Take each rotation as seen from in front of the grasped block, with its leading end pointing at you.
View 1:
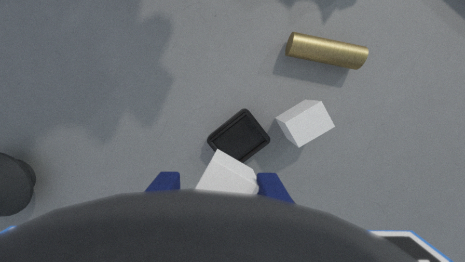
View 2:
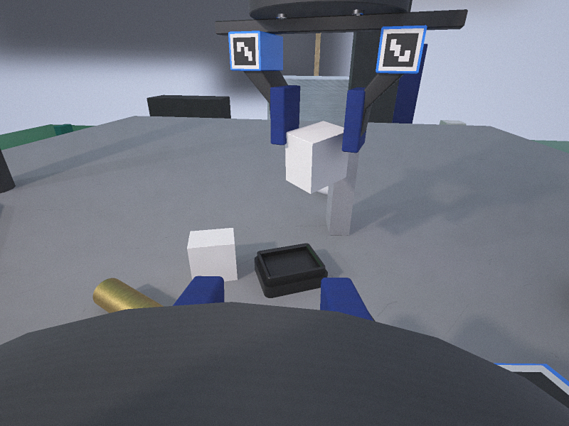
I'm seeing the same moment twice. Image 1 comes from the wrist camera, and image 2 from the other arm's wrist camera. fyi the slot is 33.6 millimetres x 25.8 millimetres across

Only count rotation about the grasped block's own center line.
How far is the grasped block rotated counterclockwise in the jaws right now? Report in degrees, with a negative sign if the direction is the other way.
29
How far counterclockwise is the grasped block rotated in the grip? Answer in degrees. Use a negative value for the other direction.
29
